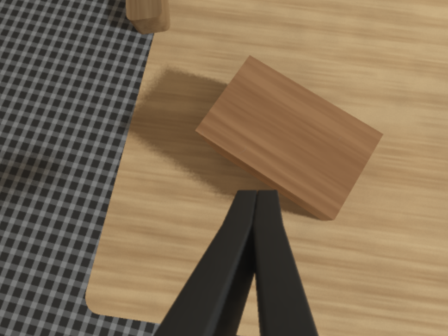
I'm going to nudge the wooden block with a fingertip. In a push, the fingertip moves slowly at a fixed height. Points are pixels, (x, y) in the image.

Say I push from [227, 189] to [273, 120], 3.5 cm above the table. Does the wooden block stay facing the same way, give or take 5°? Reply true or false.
false
